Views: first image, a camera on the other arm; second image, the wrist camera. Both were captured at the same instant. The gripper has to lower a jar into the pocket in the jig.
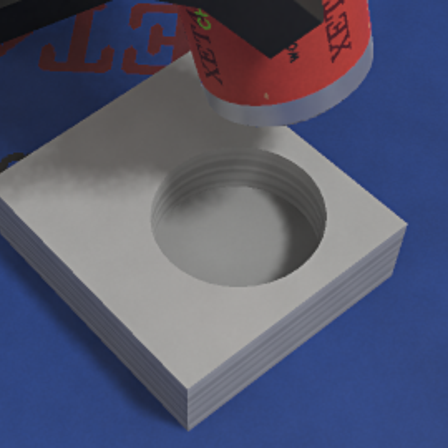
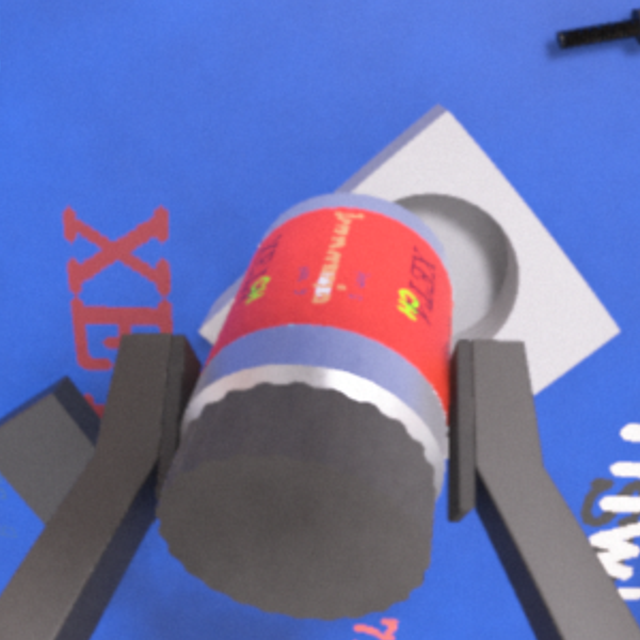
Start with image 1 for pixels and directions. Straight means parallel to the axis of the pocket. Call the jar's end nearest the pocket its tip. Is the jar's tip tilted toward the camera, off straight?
Yes.

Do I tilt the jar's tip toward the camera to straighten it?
No.

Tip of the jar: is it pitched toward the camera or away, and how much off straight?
Toward, 6°

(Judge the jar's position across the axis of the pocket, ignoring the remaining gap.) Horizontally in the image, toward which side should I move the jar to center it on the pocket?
The left.

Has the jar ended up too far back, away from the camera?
Yes

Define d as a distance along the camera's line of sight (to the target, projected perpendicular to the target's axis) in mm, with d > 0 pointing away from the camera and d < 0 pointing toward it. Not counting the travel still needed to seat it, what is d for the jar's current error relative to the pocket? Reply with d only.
17.8

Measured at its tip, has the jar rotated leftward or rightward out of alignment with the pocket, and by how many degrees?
Rightward, 15°
